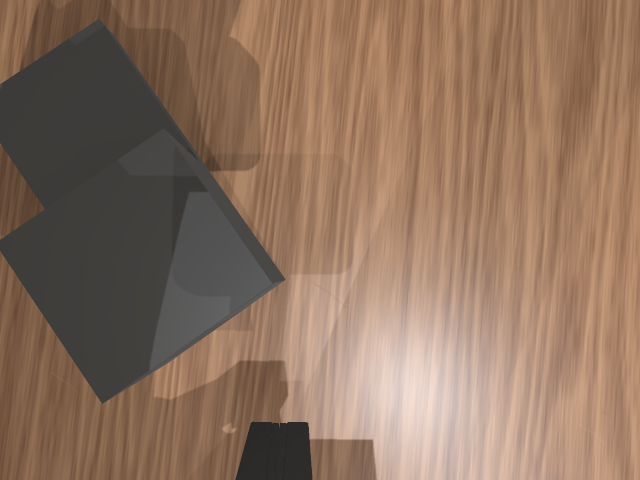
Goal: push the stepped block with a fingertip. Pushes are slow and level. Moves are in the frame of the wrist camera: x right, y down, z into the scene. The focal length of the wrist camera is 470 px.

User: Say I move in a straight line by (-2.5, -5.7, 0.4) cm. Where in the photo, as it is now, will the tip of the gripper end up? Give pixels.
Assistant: (197, 242)

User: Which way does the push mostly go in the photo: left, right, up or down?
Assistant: up

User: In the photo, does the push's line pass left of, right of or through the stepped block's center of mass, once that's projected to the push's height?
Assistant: Right of it

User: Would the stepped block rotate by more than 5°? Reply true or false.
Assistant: true

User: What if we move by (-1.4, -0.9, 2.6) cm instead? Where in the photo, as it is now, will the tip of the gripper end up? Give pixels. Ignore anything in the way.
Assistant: (244, 380)

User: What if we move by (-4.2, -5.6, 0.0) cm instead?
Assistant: (134, 246)
